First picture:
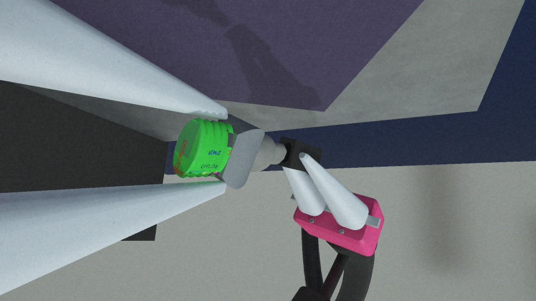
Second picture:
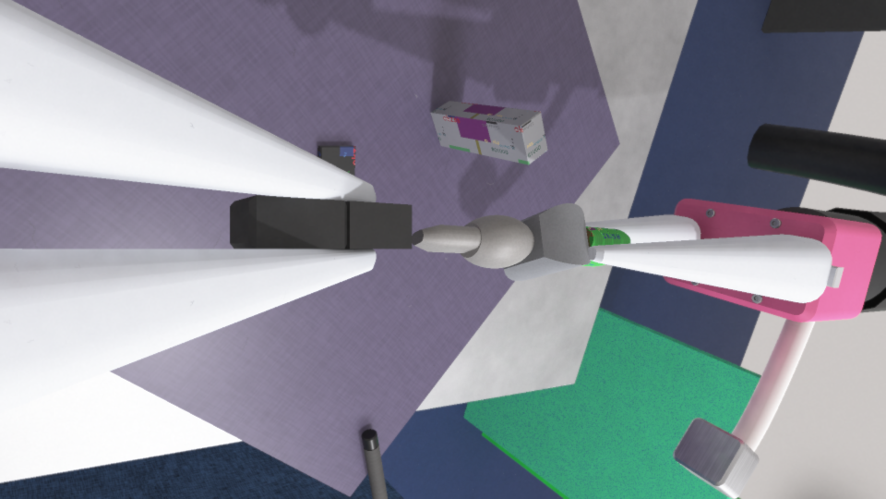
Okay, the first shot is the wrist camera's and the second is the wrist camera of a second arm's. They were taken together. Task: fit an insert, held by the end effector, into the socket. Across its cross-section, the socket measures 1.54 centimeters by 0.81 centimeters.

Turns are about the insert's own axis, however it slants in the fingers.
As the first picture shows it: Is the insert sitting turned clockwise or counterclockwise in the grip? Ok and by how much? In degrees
24 degrees clockwise

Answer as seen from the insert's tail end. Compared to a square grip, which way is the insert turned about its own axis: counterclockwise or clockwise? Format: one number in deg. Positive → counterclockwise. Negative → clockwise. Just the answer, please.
-24

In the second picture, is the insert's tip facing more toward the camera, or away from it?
toward
